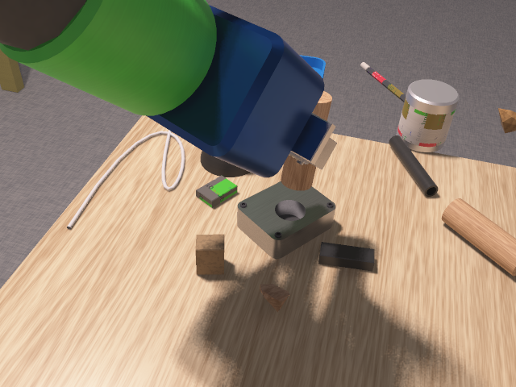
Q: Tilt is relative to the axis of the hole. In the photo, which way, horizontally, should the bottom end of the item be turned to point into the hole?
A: Right
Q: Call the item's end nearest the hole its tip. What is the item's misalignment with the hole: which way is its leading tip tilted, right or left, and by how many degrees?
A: Left, 5 degrees
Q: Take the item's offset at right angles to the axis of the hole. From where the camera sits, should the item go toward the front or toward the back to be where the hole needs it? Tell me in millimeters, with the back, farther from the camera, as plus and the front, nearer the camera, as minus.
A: +3.6 mm
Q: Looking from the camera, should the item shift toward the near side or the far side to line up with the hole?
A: Far side
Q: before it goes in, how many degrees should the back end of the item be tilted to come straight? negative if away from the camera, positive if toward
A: +7°
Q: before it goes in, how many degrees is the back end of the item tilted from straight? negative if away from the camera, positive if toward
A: -7°
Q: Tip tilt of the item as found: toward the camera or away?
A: As found, the tip is tilted 7° toward the camera.
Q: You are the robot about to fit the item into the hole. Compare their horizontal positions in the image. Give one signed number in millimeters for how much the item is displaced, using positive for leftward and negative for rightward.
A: -2.2 mm
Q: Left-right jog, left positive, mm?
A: 2.2 mm
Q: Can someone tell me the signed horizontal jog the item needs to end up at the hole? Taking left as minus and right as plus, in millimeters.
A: -2.2 mm
